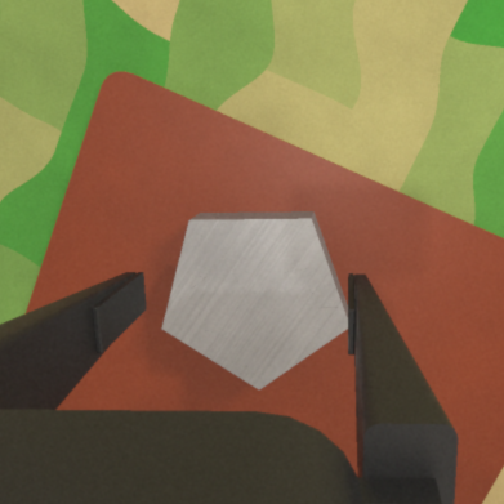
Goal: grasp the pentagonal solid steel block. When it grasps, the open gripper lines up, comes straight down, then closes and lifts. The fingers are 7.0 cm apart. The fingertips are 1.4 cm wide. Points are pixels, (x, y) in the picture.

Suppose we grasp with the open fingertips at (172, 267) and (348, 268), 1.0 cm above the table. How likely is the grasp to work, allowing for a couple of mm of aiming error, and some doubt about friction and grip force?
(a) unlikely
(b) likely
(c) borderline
c
